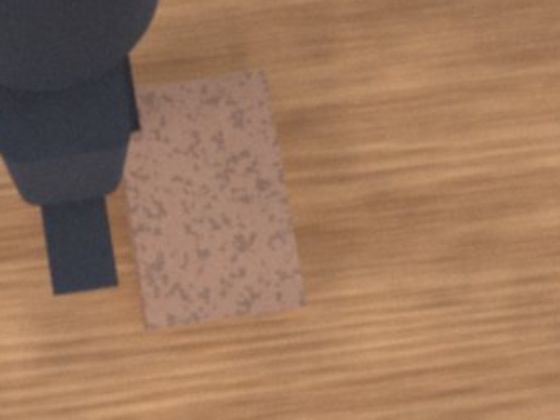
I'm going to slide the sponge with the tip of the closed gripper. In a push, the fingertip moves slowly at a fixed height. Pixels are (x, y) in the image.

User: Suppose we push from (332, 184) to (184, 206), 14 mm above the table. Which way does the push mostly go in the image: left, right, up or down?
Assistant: left

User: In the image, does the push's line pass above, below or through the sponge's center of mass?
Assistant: Through it

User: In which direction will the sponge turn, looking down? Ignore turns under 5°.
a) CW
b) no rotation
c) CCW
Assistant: b
